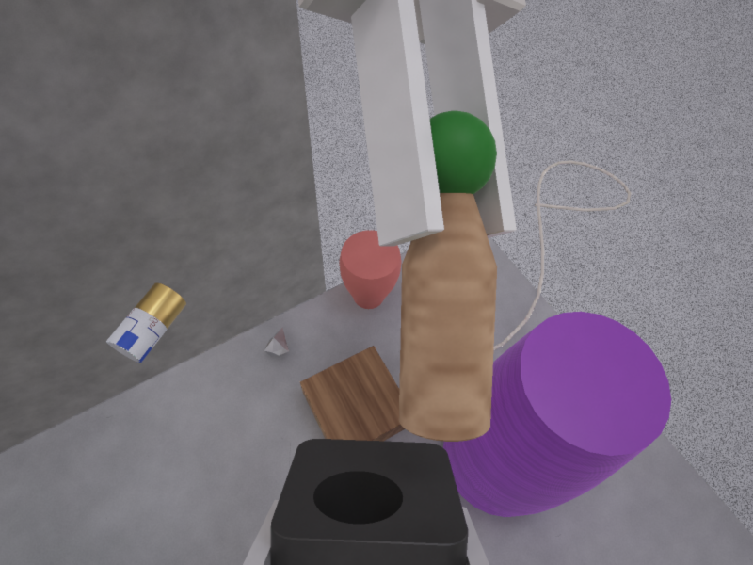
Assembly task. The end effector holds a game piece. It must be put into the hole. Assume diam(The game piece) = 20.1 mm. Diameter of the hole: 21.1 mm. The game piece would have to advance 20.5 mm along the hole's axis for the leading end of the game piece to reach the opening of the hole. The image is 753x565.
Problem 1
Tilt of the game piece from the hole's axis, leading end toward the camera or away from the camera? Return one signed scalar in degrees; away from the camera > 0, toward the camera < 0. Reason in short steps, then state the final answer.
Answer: If it were straight, the game piece would be seen about 66° from end-on
It's seen about 68° from end-on
Its tail end leans 68 - 66 = 2° away from the camera, so its leading end points toward the camera
Answer: -2
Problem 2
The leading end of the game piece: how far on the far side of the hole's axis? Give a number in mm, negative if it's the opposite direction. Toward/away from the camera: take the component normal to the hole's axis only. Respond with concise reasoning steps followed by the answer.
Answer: Leading end at (443, 422), hole at (358, 495)
Gap along the axis ≈ 20.5 mm
Pushed straight in, it lands at (438, 507)
Its miss has a component of 6.2 px toward the camera
Scale that way ≈ 2.57 px/mm
Offset = 6.2 / 2.57 = 2.4 mm
Answer: -2.4
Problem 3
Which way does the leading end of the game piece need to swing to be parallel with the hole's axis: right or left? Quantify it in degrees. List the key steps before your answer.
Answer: Leading end at (443, 422)
50 mm back along its center line: (451, 194)
If it were straight, that would be at (457, 193)
The difference has a component of 5.9 px left
At about 4.85 px/mm, that's 5.9 / 4.85 = 1.2 mm
Its tail end leans asin(1.2 / 50) = 1° that way, so its leading end points right
Answer: Left, 1°
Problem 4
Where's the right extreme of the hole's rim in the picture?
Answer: (403, 498)
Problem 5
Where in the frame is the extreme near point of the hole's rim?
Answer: (353, 523)
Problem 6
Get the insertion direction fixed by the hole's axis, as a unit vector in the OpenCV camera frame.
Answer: [-0.04, 0.99, 0.15]
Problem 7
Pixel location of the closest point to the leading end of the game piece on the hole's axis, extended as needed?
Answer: (361, 412)
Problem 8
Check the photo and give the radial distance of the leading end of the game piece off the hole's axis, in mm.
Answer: 18.9 mm
